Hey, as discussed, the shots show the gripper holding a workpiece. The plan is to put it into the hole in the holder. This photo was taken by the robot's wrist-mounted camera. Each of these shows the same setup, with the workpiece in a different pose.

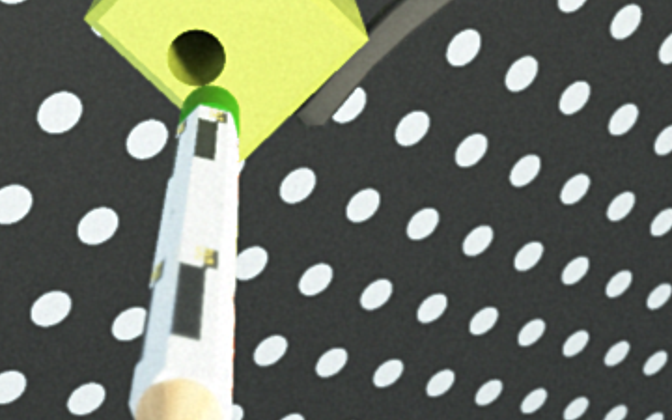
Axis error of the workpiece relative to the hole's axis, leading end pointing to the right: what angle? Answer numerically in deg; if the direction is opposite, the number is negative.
0
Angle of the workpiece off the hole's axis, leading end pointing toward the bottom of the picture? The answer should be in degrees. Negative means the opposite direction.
0
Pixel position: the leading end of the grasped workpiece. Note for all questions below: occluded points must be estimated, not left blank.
[210, 111]
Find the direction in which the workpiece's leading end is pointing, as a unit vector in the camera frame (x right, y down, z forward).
[0.04, -0.34, 0.94]

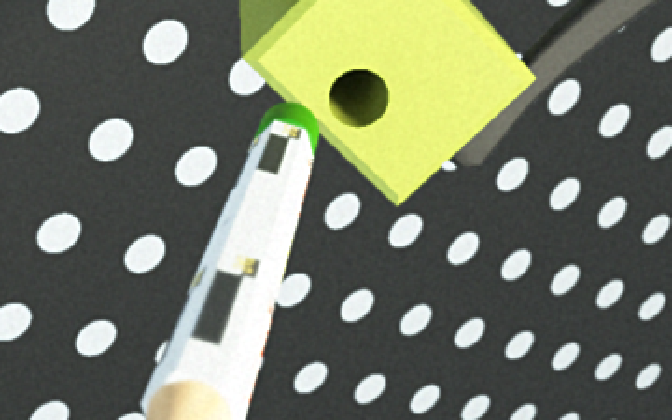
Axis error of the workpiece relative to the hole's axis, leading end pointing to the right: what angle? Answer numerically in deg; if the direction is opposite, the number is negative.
7
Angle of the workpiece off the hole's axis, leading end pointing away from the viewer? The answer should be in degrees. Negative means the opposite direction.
3
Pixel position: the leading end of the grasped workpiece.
[290, 128]
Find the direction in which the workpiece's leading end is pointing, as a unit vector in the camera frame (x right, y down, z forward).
[0.16, -0.31, 0.94]

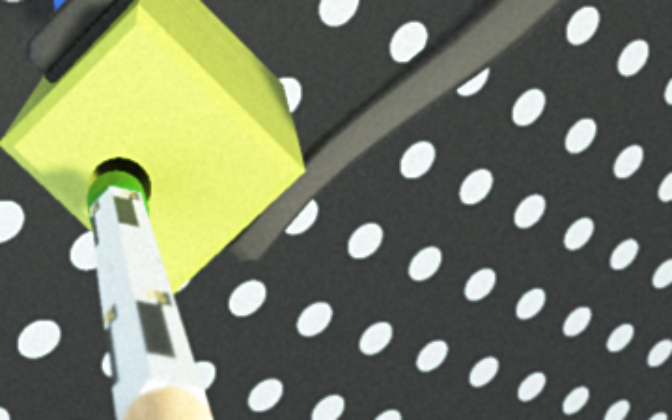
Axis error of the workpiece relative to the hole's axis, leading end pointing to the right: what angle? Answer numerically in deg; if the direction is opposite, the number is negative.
-6
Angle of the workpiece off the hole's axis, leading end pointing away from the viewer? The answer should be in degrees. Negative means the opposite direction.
5
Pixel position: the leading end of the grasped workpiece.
[115, 198]
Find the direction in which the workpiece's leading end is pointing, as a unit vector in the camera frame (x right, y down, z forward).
[-0.11, -0.20, 0.97]

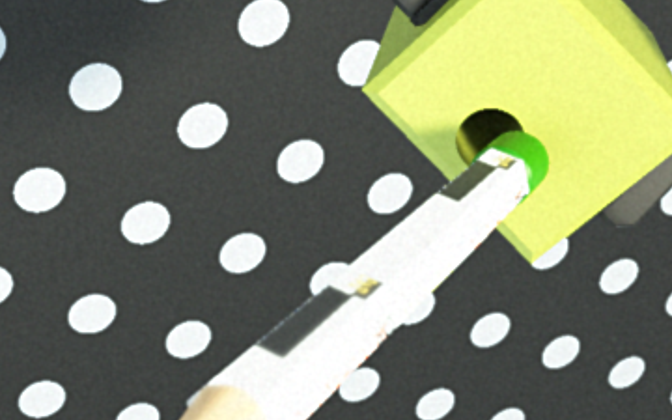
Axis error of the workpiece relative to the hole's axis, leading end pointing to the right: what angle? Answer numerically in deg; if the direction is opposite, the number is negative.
16
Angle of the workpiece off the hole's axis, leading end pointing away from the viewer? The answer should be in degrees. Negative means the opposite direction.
2
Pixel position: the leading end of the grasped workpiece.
[519, 159]
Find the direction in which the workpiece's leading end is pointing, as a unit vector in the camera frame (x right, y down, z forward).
[0.48, -0.26, 0.84]

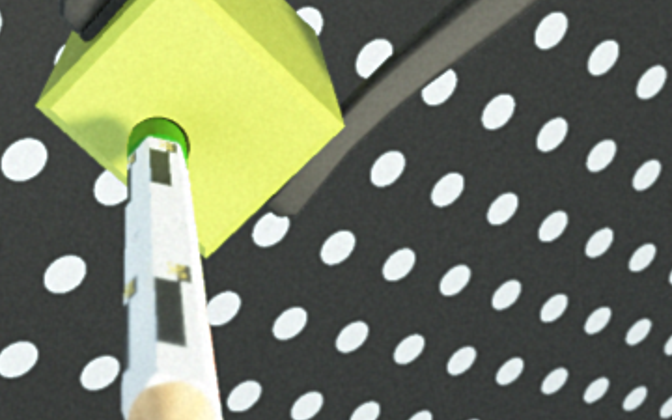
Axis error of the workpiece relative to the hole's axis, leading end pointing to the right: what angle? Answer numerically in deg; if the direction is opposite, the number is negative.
-3
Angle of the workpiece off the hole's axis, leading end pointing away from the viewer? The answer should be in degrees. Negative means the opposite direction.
3
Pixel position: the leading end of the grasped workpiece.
[156, 145]
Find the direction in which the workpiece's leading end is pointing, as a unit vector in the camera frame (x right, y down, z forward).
[-0.05, -0.29, 0.96]

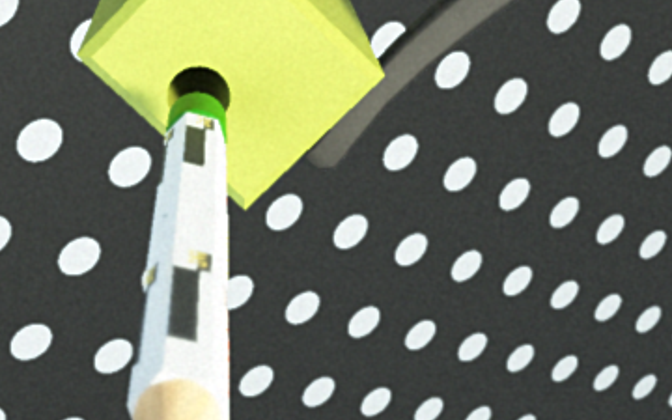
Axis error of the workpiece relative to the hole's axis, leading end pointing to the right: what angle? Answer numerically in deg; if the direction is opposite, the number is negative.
0
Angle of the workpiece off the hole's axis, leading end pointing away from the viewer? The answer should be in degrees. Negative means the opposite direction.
0
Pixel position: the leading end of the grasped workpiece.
[197, 119]
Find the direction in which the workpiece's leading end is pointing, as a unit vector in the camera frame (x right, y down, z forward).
[0.02, -0.33, 0.95]

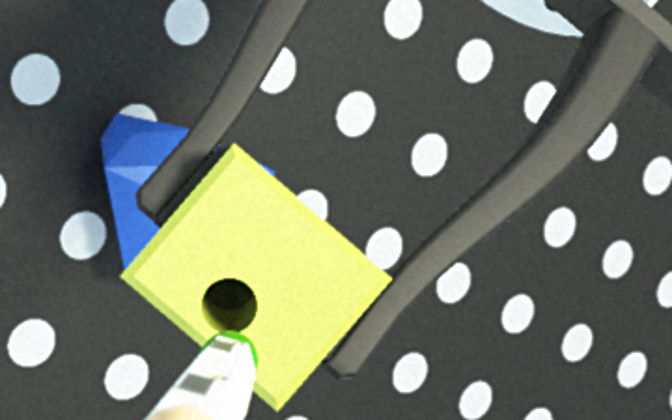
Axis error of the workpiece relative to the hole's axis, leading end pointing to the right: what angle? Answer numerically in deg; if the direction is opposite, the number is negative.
2
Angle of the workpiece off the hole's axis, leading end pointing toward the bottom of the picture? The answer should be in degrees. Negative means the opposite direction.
4
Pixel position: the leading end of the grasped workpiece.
[229, 359]
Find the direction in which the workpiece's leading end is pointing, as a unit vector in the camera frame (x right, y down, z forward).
[0.07, 0.06, 1.00]

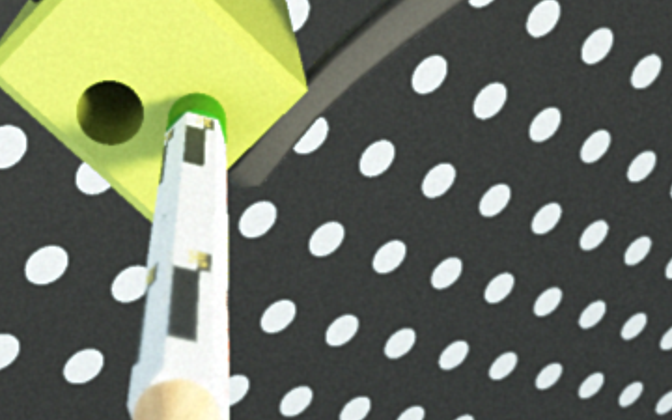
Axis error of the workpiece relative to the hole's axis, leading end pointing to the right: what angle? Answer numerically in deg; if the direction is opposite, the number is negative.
0
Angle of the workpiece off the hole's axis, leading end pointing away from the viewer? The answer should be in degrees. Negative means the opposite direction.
0
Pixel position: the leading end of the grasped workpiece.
[197, 119]
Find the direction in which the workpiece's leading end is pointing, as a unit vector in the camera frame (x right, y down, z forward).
[0.02, -0.33, 0.95]
